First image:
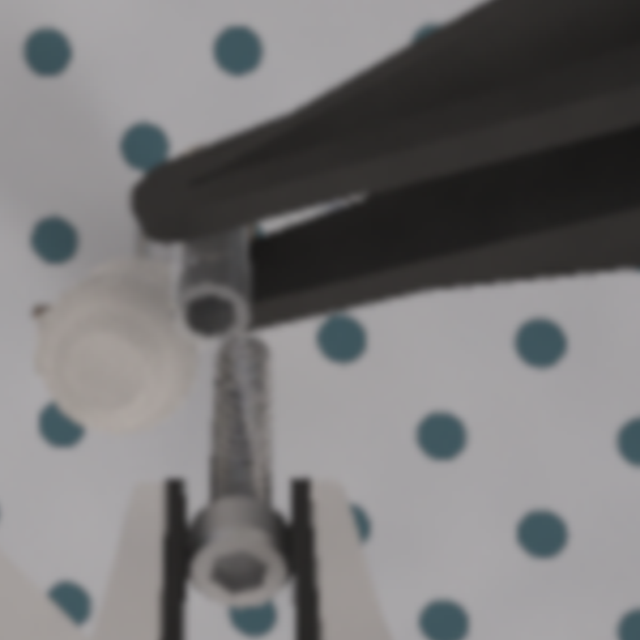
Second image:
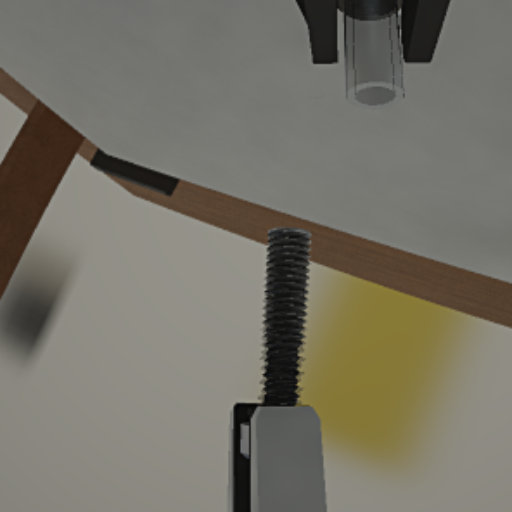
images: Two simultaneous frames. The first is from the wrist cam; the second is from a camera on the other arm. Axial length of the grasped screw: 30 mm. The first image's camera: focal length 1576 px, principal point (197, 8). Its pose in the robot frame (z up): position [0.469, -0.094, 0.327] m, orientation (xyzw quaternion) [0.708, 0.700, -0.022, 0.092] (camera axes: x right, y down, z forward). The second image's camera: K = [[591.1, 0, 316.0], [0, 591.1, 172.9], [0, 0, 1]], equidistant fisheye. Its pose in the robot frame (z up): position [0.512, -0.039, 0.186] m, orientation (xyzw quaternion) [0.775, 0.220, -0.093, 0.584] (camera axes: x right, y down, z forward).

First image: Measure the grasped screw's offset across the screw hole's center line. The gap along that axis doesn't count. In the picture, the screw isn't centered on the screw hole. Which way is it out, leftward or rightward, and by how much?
Rightward, 3.7 mm
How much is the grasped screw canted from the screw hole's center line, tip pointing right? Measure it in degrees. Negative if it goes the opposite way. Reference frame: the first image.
1
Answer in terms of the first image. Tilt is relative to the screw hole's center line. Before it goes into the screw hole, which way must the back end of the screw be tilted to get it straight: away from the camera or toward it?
The back end must be tilted 2° away from the camera.
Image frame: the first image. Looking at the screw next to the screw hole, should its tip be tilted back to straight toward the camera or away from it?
Its tip should be tilted back toward the camera.
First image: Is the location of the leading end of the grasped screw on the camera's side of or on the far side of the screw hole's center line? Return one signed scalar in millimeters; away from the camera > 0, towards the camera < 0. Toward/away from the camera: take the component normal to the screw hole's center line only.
-14.8
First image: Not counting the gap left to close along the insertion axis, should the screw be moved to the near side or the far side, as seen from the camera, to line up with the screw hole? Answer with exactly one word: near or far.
far
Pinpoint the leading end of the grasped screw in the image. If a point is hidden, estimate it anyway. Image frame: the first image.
(243, 355)
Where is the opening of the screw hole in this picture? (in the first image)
(210, 315)
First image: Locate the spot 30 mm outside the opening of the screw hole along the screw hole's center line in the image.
(207, 499)
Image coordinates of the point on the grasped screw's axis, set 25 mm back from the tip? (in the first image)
(239, 533)
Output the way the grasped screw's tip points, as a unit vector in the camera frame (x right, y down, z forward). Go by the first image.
[0.04, -0.43, 0.90]
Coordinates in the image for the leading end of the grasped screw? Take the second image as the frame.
(289, 232)
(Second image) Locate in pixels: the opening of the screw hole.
(375, 96)
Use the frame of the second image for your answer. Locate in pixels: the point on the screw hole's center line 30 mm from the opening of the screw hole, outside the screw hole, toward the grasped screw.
(381, 282)
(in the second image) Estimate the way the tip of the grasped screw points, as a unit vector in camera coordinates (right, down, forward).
[0.05, -0.94, 0.34]
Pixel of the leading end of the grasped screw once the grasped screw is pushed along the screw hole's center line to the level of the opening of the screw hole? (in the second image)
(292, 70)
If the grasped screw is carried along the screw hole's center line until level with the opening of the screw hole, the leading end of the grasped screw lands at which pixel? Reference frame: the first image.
(241, 215)
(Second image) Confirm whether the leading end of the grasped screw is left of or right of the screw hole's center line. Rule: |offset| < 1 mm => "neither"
left
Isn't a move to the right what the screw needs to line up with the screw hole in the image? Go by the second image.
Yes
